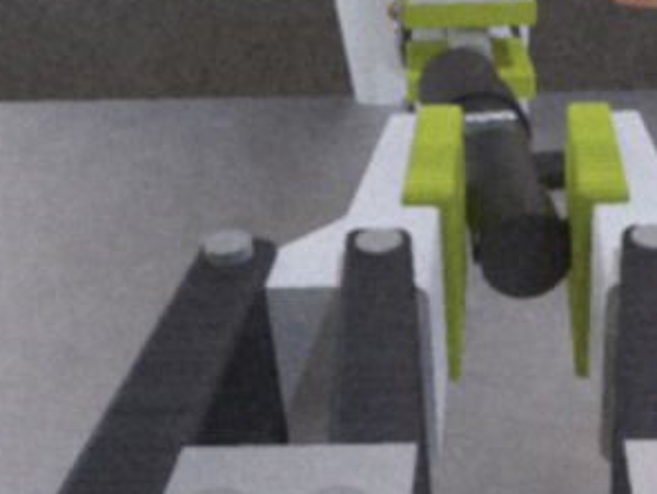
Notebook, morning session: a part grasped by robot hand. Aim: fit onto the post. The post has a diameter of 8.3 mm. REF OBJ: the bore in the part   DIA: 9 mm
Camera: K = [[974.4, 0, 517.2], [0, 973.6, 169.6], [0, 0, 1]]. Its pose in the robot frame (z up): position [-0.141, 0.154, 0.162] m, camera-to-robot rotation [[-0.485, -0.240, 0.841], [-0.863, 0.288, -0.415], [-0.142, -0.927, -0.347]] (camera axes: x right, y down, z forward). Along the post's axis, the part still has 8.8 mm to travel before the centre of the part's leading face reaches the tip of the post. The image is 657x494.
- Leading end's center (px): (458, 87)
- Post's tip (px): (472, 63)
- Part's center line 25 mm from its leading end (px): (477, 132)
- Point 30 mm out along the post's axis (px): (483, 121)
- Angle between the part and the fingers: 11°
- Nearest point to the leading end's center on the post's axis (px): (475, 78)
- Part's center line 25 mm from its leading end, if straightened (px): (466, 139)
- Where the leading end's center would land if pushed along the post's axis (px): (456, 71)

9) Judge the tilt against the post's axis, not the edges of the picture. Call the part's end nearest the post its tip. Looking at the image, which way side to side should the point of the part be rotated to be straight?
Right

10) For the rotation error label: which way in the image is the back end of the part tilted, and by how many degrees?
Right, 5°

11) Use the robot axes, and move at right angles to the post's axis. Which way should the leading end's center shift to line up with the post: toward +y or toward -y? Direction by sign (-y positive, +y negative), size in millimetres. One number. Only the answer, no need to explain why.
3

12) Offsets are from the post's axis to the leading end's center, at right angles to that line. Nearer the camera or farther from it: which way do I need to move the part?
Nearer the camera.

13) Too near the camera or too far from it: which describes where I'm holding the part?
Too far from it.

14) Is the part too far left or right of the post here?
left

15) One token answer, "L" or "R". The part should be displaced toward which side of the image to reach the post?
R

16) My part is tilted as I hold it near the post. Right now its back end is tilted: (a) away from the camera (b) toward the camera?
b

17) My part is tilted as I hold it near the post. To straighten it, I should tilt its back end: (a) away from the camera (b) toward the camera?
a

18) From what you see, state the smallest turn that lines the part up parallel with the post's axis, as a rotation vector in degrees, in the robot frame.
[0, -2, -5]

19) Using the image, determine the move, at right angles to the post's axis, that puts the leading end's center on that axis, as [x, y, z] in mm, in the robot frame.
[-1.5, -3.1, 1.2]
